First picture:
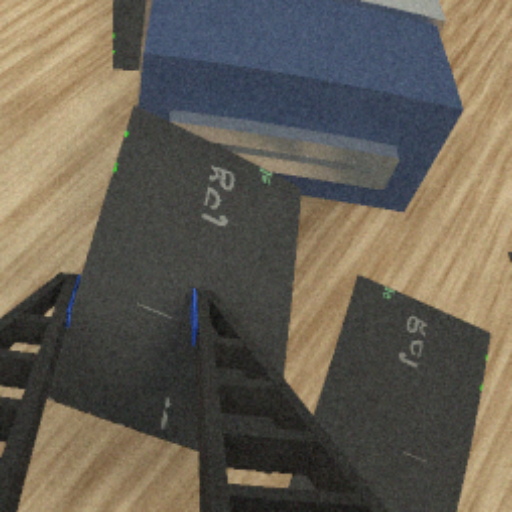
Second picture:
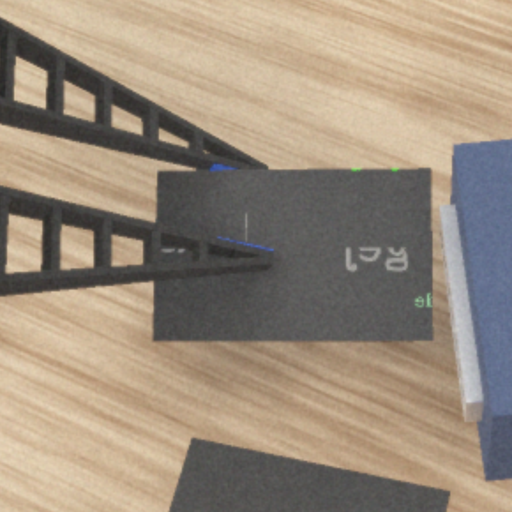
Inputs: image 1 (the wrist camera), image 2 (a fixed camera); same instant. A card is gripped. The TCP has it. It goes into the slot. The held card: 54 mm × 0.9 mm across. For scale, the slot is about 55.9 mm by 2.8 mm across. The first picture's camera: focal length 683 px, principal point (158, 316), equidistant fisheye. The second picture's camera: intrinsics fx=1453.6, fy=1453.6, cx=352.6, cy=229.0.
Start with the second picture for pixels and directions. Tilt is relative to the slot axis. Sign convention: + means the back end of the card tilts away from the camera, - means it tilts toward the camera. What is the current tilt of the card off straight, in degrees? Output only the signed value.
+3.0
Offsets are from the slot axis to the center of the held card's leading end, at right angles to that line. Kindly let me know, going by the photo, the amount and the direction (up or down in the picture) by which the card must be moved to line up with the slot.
Down, 18.0 mm
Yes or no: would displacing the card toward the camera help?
Yes
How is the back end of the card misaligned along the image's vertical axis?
Tilted up
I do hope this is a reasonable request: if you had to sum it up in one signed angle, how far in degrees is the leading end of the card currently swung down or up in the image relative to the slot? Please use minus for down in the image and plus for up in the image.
-4.9°
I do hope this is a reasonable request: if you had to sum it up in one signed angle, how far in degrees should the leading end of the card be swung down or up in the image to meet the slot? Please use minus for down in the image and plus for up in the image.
+4.9°
